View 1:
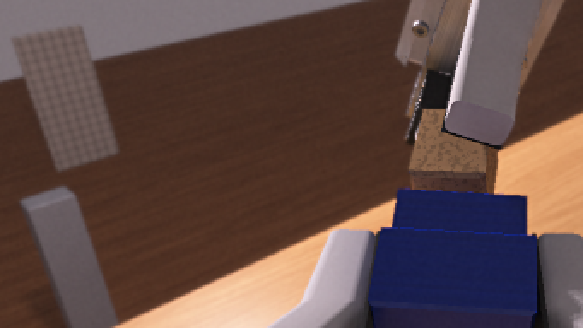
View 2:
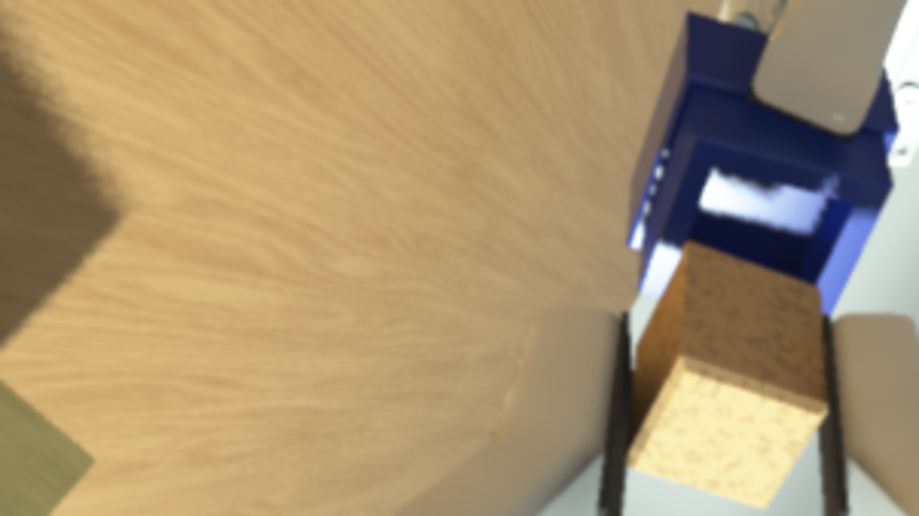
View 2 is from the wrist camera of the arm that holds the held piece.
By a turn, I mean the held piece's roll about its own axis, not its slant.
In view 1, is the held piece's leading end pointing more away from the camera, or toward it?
toward

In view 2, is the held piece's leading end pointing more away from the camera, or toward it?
away

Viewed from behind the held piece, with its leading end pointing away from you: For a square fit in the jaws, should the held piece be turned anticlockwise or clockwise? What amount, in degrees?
anticlockwise, 22 deg
